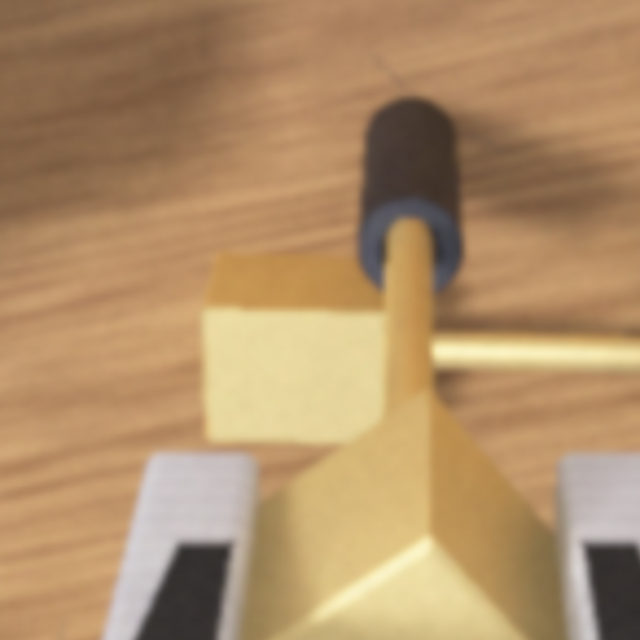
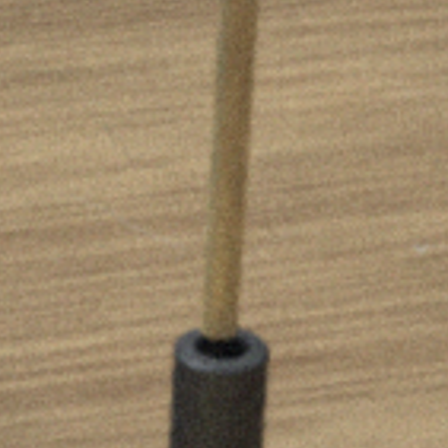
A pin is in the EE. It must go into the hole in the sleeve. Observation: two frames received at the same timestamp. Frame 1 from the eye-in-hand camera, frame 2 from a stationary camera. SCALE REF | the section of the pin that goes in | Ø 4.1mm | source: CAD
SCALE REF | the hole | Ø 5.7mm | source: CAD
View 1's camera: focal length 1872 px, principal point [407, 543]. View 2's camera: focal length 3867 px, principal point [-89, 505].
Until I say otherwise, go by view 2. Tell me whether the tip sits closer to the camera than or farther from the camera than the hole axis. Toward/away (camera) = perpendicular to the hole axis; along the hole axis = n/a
Farther
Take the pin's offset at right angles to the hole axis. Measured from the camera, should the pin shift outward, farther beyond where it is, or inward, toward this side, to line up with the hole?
Inward
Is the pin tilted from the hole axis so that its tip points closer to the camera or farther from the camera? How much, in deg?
Farther, 1 degree
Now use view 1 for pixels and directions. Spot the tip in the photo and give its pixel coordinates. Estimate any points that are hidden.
[409, 238]
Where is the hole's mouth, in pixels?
[410, 251]
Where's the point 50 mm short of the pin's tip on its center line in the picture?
[407, 513]
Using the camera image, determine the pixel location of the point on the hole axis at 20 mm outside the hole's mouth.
[410, 339]
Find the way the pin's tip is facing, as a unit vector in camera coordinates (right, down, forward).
[0.00, -0.54, 0.84]
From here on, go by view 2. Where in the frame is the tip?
[218, 329]
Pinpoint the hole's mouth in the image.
[221, 346]
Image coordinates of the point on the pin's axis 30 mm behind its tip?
[234, 81]
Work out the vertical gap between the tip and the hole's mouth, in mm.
1 mm
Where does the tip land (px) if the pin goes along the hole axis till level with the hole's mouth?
[218, 338]
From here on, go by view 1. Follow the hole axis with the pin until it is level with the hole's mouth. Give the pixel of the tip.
[409, 234]
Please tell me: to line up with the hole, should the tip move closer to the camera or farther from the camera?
Farther
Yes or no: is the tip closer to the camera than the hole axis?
Yes
